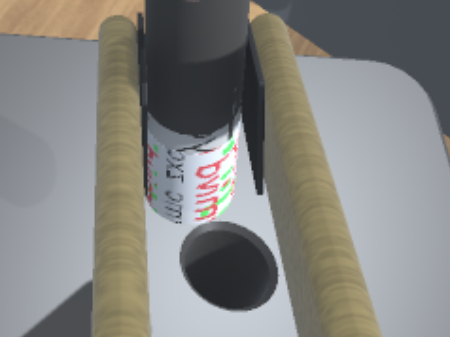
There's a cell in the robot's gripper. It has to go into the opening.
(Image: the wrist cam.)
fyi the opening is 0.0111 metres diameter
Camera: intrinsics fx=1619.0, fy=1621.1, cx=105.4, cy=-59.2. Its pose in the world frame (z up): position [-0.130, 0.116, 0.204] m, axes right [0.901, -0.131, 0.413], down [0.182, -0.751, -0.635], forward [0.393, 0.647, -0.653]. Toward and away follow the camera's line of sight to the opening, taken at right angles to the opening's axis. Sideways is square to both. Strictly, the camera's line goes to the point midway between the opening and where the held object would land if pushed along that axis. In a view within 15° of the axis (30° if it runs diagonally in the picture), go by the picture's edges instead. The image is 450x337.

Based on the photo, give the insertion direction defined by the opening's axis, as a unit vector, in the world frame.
[0.18, -0.01, -0.98]
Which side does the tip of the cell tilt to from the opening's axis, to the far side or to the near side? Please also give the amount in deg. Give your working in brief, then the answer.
Tip at (188, 187)
30 mm back along its center line: (195, 25)
If it were straight, that would be at (270, 24)
The difference has a component of 29.3 px to the near side
At about 7.11 px/mm, that's 29.3 / 7.11 = 4.1 mm
Its tail end leans asin(4.1 / 30) = 8° that way, so its tip points to the far side
Final answer: 8 deg to the far side
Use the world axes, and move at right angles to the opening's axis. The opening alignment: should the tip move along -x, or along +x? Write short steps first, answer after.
Move right ≈ 8.6 mm, along [0.82, -0.56, 0.15]
Move to the far side ≈ 3.9 mm, along [0.55, 0.83, 0.10]
x: 8.6 × 0.82 + 3.9 × 0.55 = 9.2 mm
Final answer: +x
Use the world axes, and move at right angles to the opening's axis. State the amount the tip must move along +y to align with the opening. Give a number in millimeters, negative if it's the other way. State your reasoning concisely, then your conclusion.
Move right ≈ 8.6 mm, along [0.82, -0.56, 0.15]
Move to the far side ≈ 3.9 mm, along [0.55, 0.83, 0.10]
y: 8.6 × -0.56 + 3.9 × 0.83 = -1.6 mm
Final answer: -1.6
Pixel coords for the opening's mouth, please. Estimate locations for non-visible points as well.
(229, 265)
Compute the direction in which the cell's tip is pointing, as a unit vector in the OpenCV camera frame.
[0.01, 0.66, 0.75]
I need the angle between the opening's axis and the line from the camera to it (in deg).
36
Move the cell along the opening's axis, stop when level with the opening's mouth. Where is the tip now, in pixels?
(155, 253)
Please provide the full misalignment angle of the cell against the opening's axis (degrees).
15
